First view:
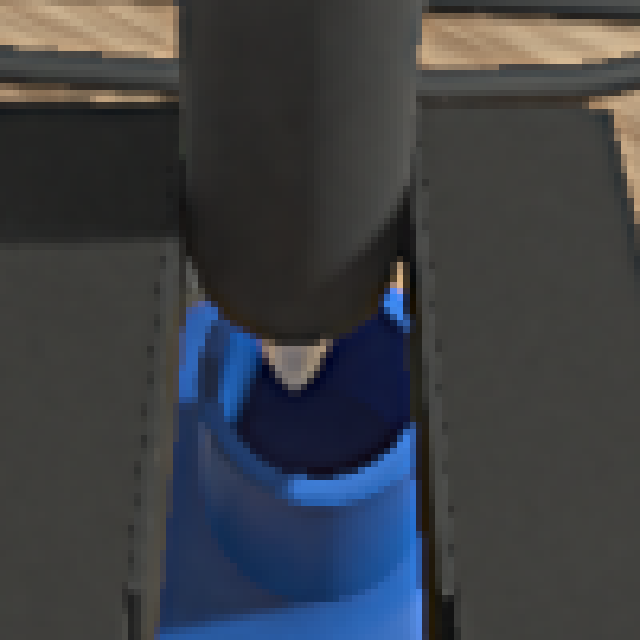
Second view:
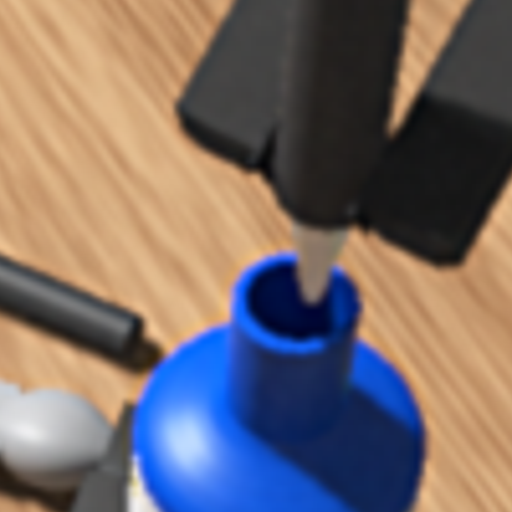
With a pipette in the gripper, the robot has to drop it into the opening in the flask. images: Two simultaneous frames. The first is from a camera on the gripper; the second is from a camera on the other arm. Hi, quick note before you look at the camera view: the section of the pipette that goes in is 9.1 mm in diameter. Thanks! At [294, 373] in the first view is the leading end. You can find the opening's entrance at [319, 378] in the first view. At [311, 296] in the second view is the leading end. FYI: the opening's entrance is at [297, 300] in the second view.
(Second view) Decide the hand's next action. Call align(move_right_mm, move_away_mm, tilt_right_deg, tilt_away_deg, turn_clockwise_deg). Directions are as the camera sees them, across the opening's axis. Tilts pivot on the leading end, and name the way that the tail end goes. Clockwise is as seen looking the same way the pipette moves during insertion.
align(-1.7, 0.4, 0, 0, 0)
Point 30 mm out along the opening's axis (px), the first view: [327, 165]
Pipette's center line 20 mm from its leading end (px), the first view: [296, 238]
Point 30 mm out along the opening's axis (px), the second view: [319, 131]
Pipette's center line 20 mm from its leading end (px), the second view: [326, 186]
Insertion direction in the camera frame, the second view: [-0.01, 0.60, 0.80]
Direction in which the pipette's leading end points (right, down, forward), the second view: [-0.01, 0.60, 0.80]
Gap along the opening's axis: 1.5 mm
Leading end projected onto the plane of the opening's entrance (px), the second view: [310, 304]
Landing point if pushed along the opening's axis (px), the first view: [294, 383]
